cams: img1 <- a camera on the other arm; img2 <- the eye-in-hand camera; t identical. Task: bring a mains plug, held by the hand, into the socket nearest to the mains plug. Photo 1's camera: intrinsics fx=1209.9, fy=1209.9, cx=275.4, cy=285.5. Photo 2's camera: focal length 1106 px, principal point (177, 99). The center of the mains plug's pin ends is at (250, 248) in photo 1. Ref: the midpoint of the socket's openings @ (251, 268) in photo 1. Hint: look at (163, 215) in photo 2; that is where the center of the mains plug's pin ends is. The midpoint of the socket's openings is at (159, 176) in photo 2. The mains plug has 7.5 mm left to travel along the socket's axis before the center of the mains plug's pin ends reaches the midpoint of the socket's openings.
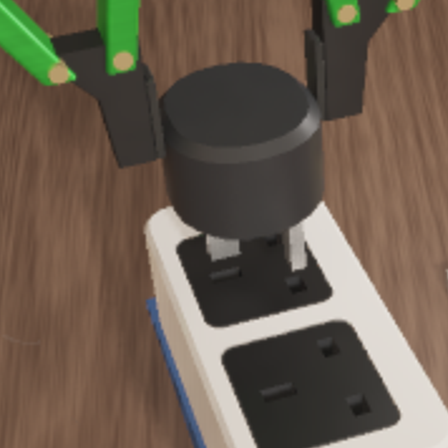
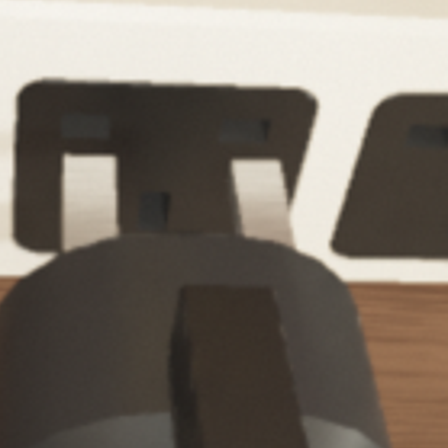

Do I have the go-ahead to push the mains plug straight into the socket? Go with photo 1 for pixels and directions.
Yes. It's lined up and straight, so guide it straight in.
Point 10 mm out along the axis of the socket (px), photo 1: (249, 240)
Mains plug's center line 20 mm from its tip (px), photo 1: (244, 189)
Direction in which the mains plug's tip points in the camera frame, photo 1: [0.06, 0.76, 0.65]
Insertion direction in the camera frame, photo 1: [0.06, 0.76, 0.65]
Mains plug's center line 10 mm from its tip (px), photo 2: (168, 271)
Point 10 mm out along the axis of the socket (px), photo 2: (163, 229)
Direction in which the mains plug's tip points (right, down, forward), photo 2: [-0.08, -0.67, 0.74]
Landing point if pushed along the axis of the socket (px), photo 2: (159, 176)
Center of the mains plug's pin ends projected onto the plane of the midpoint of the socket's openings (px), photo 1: (252, 269)
